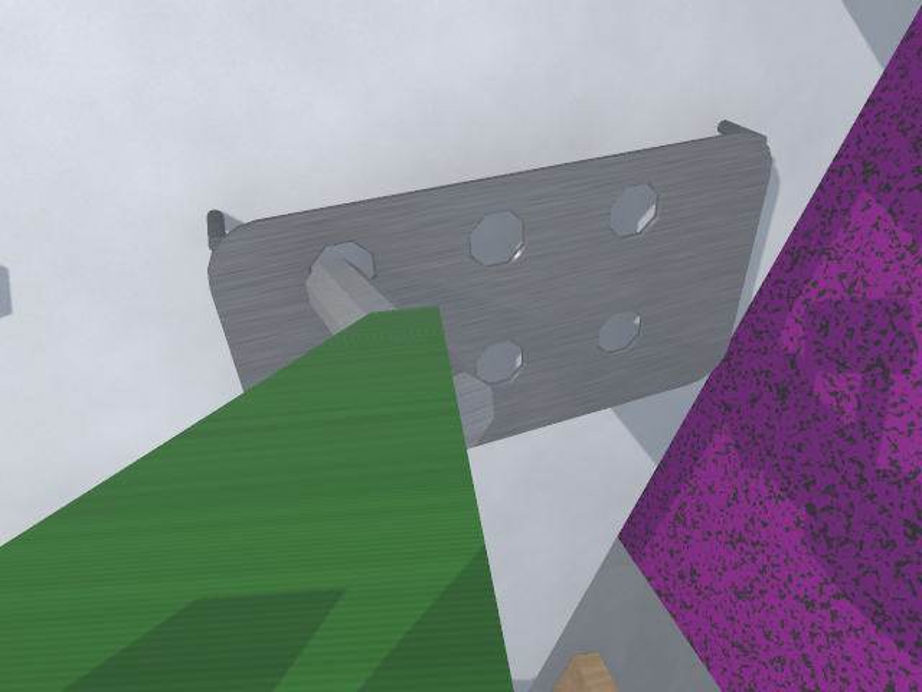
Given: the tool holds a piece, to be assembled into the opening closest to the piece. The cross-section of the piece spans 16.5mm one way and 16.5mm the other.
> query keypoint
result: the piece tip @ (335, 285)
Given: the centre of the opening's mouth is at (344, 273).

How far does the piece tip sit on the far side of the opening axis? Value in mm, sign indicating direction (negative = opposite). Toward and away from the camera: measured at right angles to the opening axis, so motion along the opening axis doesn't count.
-1

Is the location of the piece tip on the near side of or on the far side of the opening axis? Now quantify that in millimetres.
1 mm to the near side

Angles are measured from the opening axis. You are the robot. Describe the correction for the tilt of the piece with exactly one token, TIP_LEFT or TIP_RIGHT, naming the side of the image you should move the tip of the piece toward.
TIP_RIGHT

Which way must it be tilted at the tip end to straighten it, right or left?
right

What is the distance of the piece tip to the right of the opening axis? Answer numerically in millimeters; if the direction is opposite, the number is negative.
-4

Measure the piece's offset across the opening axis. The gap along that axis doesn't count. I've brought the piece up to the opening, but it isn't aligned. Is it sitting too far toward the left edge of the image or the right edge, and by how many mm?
The left edge, 4 mm

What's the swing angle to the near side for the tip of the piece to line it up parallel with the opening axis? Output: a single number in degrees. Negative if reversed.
8

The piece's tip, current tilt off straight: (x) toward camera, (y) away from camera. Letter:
y

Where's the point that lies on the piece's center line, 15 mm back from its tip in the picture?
(349, 301)

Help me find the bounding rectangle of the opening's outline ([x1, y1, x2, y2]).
[312, 243, 375, 300]

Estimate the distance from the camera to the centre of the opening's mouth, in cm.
19.9 cm

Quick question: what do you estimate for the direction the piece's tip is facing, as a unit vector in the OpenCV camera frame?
[-0.43, -0.37, 0.83]

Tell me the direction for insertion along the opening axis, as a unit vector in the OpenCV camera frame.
[-0.33, -0.54, 0.77]

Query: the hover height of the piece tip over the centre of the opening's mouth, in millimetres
7

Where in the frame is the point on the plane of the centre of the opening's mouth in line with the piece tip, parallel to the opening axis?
(331, 274)

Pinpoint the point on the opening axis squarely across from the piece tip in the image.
(349, 284)
